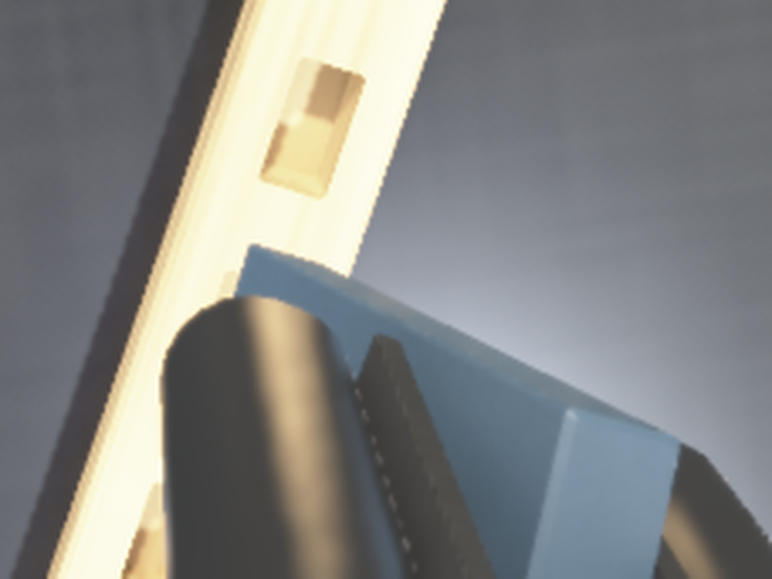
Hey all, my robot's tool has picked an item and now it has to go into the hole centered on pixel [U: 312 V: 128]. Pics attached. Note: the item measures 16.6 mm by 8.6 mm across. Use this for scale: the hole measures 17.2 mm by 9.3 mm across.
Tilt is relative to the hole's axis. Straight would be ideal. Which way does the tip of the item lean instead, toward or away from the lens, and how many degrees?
Away from the lens, 6.1°

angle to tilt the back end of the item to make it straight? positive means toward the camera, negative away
-6.1°

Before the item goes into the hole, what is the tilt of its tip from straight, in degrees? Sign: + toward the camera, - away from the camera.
-6.1°

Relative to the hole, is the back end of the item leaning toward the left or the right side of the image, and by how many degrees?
Toward the right side, 19.0 degrees

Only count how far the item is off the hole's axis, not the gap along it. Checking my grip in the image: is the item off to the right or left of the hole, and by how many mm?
Left, 11.9 mm

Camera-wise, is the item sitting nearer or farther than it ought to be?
farther

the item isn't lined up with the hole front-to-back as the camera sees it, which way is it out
back, away from the camera

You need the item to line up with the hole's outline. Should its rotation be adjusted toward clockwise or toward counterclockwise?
It should be adjusted toward counterclockwise.

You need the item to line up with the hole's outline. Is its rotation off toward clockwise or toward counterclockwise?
It's off toward clockwise.
